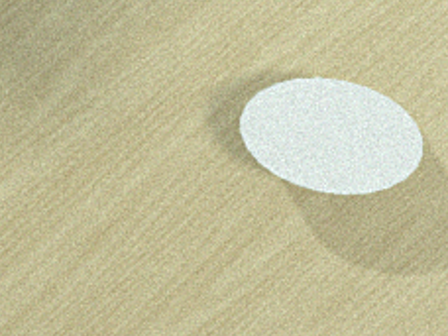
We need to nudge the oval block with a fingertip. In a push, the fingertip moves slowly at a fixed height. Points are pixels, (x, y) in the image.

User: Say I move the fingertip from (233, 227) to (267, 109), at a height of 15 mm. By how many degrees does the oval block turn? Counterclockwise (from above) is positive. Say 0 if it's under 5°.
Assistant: -31

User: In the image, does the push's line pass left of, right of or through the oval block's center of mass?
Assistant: Left of it
